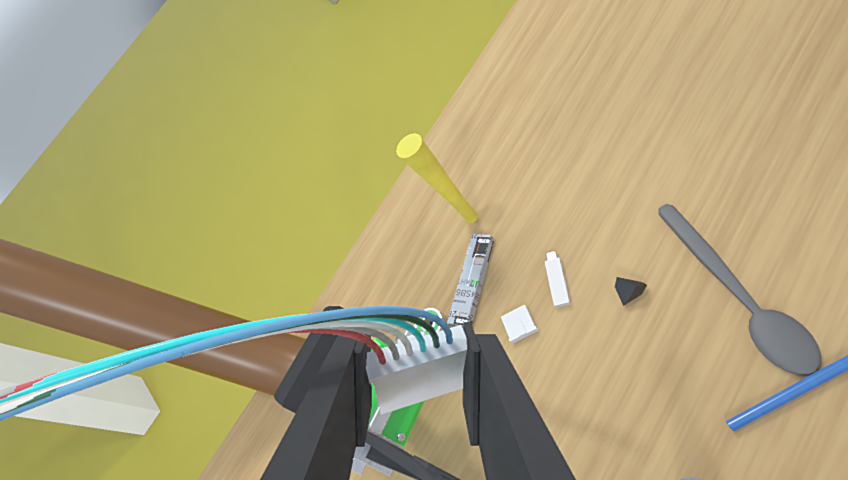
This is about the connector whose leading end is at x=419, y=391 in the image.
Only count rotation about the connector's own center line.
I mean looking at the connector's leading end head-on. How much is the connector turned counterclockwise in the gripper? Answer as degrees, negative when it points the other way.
-17
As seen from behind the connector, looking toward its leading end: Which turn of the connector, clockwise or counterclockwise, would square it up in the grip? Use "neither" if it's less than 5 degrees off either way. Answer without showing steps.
clockwise
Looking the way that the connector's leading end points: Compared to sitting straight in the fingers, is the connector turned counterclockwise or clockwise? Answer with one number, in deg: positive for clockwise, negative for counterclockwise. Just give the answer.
-17
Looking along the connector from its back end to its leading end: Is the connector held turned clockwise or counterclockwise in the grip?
counterclockwise
